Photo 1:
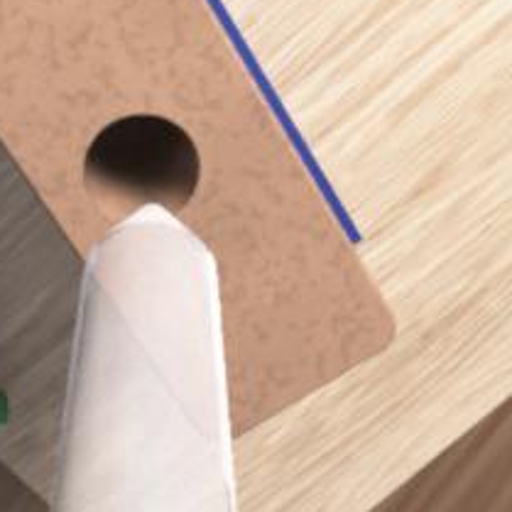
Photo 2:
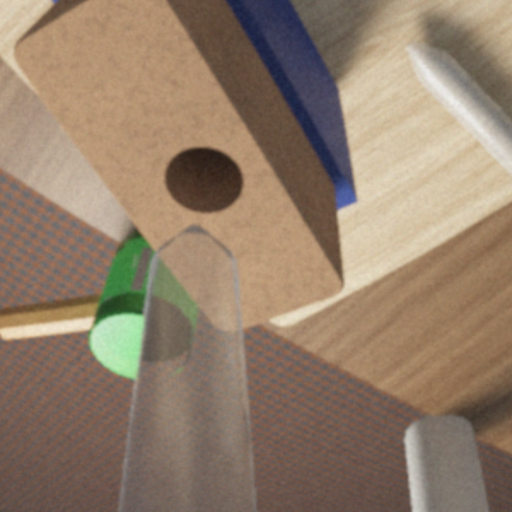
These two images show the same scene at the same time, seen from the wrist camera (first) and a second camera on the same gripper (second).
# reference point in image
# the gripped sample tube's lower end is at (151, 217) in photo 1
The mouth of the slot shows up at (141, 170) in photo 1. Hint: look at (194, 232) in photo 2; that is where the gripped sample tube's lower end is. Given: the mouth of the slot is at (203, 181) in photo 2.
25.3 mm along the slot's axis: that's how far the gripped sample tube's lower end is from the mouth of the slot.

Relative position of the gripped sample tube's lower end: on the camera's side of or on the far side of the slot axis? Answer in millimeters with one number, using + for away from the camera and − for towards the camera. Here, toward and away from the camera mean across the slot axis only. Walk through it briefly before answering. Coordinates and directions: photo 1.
Photo 1: tip at (151, 217), slot at (141, 170)
Photo 2: tip at (194, 232), slot at (203, 181)
Let g be the gap along the axis, d the offset away from photo 1's camera, and s the offset to the right in photo 1
s ≈ -0.3 mm
In photo 1 it looks 8.5 mm out along the axis: 0.34 g + 0.94 d = 8.5
In photo 2 it looks 14.2 mm out along the axis: 0.56 g - 0.77 d + 0.31 s = 14.2
Solving: g = 25.3 mm, d = -0.1 mm
So: -0.1
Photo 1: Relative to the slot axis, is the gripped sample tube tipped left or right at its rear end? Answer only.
left
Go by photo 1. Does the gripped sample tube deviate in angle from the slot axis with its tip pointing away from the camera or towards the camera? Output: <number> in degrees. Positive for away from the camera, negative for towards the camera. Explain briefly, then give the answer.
Tip at (151, 217)
50 mm back along its center line: (146, 413)
If it were straight, that would be at (187, 365)
The difference has a component of 40.0 px away from the camera
At about 6.85 px/mm, that's 40.0 / 6.85 = 5.8 mm
Its rear end leans asin(5.8 / 50) = 7° that way, so its tip points towards the camera
So: -7
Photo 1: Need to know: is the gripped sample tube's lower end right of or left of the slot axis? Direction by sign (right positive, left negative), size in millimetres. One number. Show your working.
Tip at (151, 217), slot at (141, 170)
Gap along the axis ≈ 25.3 mm
Pushed straight in, it lands at (140, 169)
Its miss has a component of 1.4 px left
Scale that way ≈ 4.9 px/mm
Offset = 1.4 / 4.9 = 0.3 mm
So: -0.3
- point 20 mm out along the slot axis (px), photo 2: (196, 220)
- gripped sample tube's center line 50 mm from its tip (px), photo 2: (191, 352)
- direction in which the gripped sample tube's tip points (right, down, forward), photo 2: [0.00, -0.35, 0.94]
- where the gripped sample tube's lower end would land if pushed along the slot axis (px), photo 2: (204, 181)
